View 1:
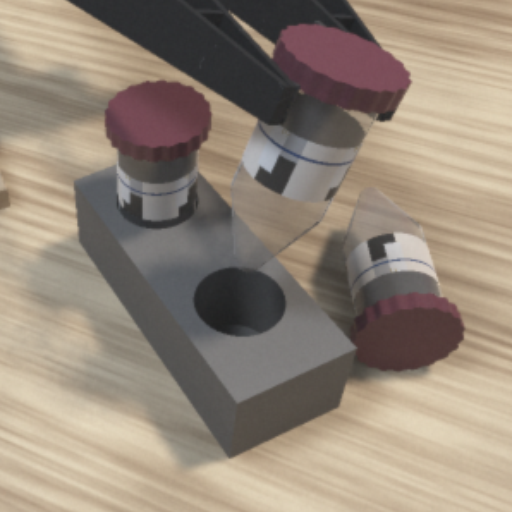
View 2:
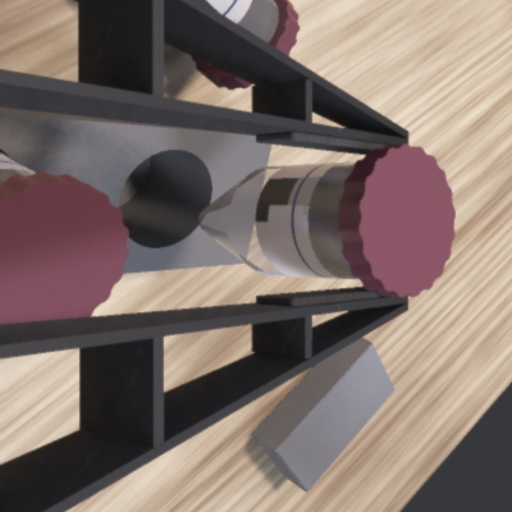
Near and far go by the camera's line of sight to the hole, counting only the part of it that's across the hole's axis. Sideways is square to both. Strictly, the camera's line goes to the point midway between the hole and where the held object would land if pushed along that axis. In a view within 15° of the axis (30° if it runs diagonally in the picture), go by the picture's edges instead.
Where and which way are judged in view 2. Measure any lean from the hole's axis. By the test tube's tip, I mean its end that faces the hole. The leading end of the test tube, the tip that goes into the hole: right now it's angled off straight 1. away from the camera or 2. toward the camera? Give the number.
1
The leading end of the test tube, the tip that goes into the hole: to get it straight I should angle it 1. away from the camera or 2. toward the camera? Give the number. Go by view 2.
2
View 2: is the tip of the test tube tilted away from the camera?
yes
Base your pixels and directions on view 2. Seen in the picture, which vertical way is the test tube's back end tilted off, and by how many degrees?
Up, 18°
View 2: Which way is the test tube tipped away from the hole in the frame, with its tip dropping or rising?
dropping
